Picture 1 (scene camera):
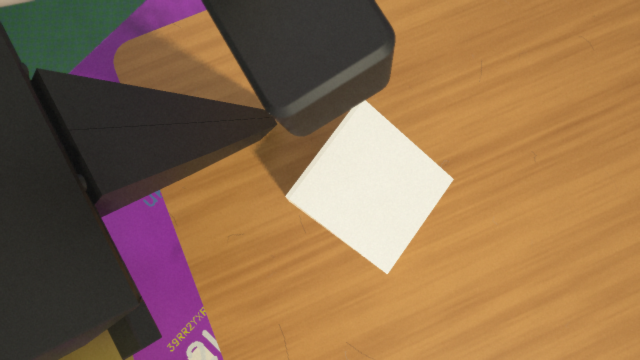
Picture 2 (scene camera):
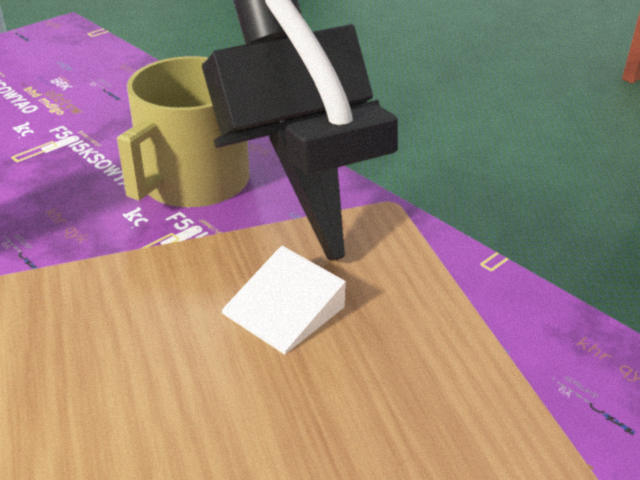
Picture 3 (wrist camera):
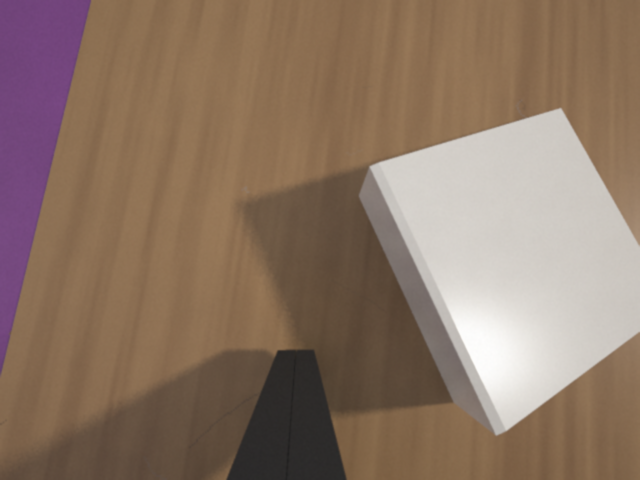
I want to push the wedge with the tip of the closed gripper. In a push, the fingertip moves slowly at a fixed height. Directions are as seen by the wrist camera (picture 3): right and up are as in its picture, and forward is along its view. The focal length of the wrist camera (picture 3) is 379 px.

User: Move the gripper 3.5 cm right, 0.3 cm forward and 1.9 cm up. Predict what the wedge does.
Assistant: It slides along with almost no turn.

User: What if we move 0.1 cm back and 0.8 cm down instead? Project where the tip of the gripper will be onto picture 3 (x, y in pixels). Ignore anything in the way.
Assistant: (297, 407)
